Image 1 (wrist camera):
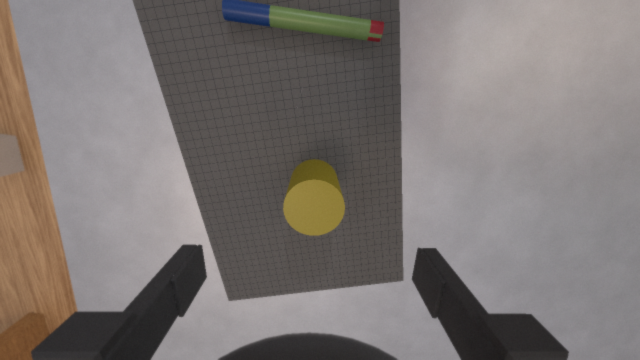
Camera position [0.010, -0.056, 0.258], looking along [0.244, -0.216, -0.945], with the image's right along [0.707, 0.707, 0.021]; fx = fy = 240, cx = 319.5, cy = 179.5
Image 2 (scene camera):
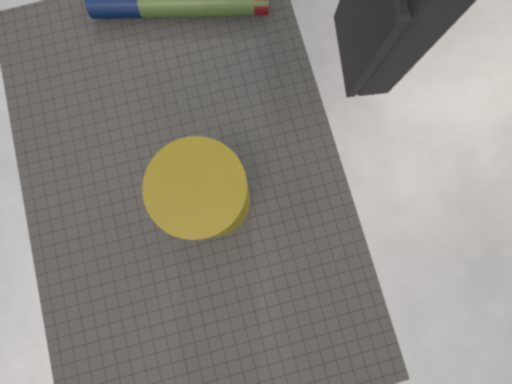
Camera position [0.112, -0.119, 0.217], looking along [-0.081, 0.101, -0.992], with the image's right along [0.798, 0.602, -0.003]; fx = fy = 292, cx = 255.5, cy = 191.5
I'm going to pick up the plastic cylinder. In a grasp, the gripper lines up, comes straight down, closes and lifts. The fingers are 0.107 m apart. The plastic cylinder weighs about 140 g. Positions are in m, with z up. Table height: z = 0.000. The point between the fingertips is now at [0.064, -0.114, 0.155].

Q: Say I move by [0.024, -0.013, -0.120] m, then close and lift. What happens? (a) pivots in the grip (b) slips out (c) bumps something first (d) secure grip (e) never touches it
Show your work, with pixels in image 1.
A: Open fingertips: [267, 206] and [372, 208]
Their height above the table: 0.035 m
Way in: clear.
The fingers overlap it by 0.034 m from their tips.
Width at the pads: 0.051 m
Once gripped, the pads press on it about 15° from head-on.
Weight: about 140 g
Center of mass: [314, 193], 0.016 m horizontally from the middle of where it's gripped
The pads can hold that.
Answer: d
